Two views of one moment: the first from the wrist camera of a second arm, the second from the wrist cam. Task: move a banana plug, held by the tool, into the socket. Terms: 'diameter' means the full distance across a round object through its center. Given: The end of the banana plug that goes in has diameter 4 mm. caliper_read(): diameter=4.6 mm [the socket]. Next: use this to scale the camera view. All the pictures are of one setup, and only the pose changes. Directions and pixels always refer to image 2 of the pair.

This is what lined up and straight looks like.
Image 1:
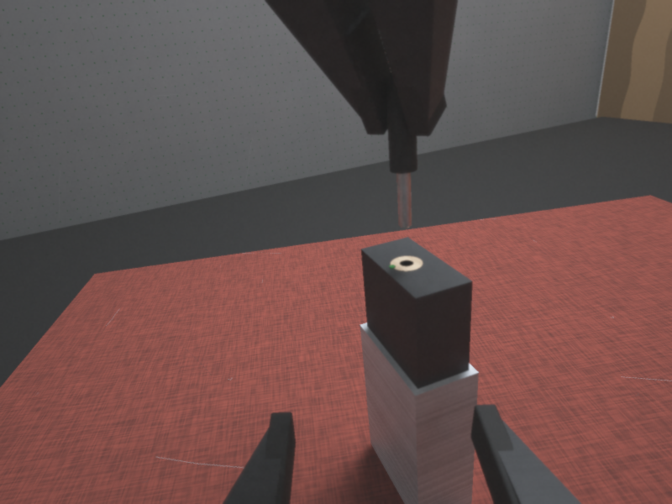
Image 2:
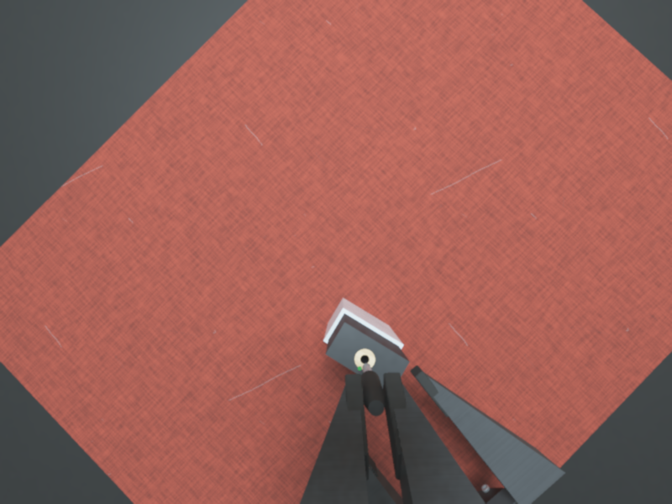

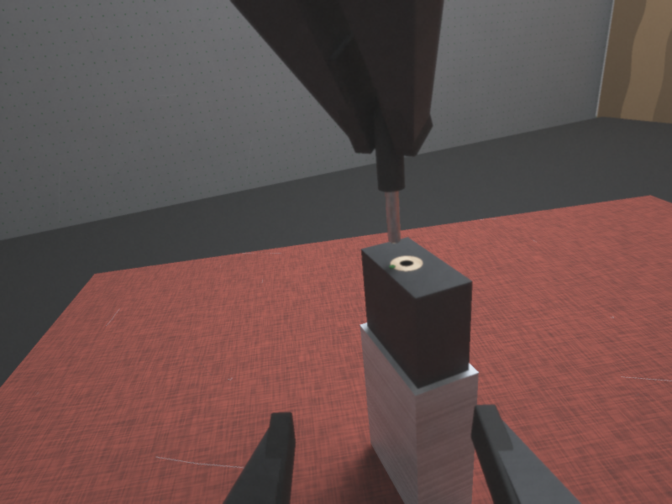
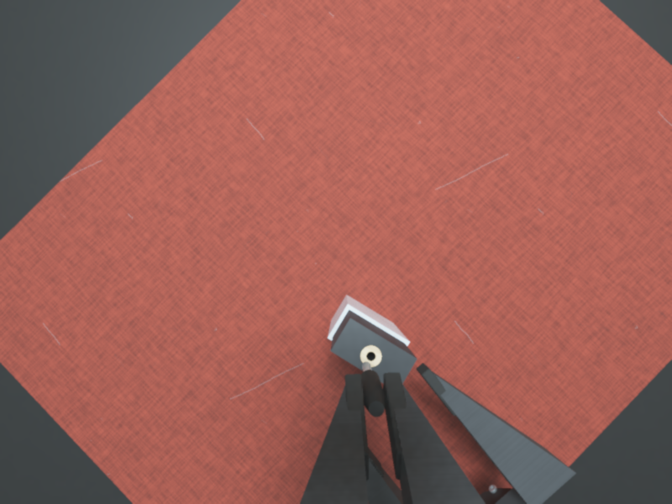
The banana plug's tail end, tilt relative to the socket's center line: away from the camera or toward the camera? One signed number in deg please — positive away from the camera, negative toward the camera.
1.5
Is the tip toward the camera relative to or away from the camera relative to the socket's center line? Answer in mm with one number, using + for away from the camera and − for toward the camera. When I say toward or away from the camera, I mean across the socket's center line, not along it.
1.2
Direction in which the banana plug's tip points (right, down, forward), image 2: [0.02, 0.01, 1.00]

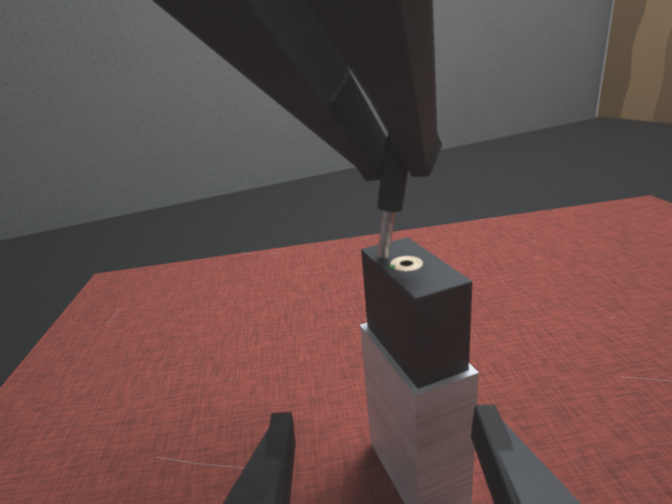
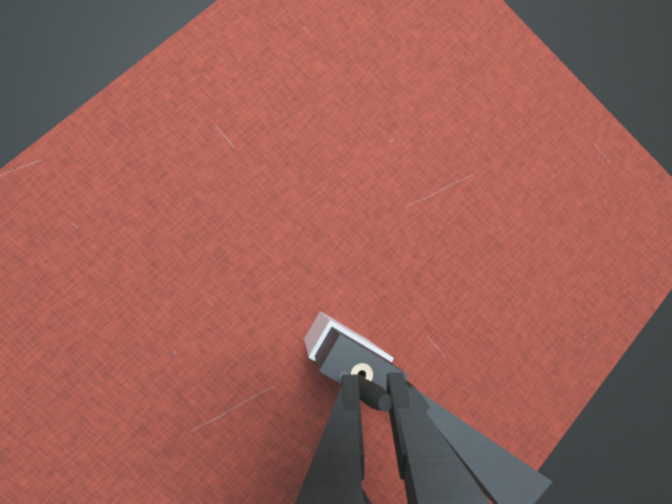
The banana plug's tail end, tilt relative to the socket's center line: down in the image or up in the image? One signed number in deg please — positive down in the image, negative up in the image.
-3.4
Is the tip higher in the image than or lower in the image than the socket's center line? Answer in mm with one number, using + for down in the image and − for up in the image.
0.1
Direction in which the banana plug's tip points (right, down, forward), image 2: [-0.30, 0.15, 0.94]

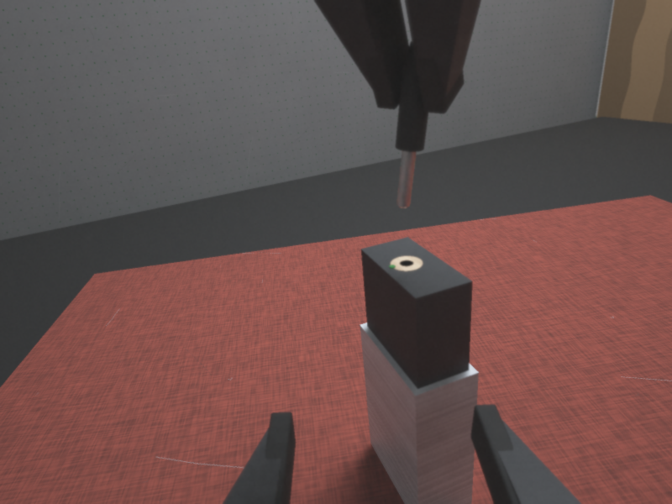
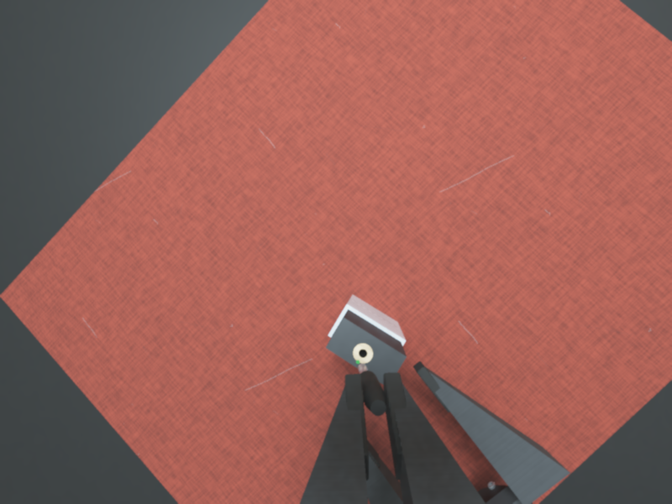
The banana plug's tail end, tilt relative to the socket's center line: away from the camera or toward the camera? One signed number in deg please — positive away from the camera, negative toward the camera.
-1.5
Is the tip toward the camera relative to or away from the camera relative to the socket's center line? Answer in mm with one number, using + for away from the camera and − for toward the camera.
1.1
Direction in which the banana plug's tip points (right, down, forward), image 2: [-0.04, 0.04, 1.00]

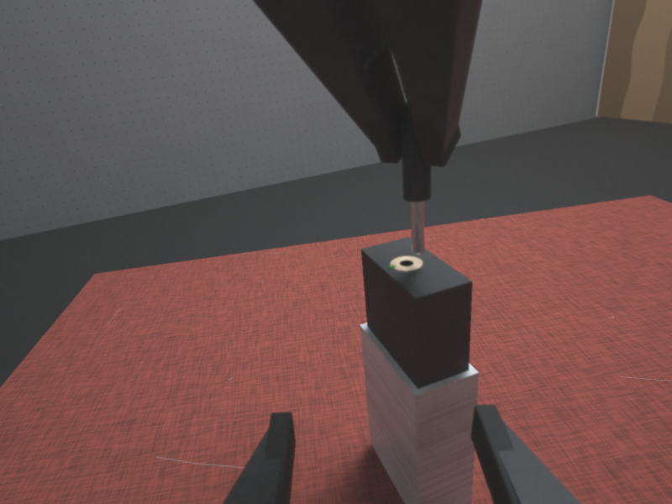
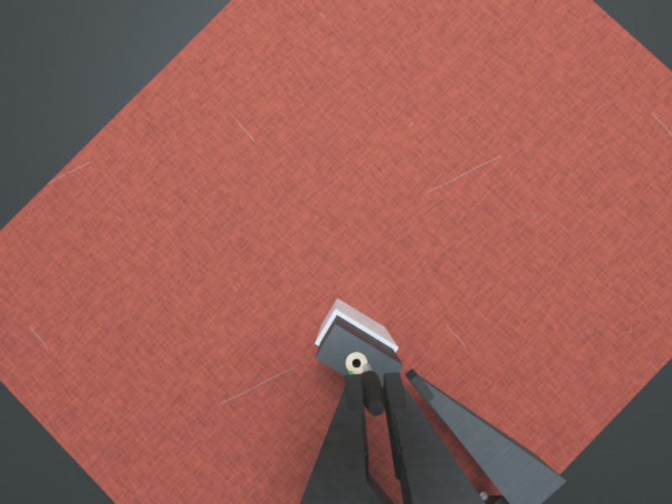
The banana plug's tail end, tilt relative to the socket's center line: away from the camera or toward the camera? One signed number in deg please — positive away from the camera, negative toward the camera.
0.0
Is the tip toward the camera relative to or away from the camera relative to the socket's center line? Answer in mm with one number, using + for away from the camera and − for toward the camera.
1.1
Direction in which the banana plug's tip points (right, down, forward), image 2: [0.02, 0.04, 1.00]
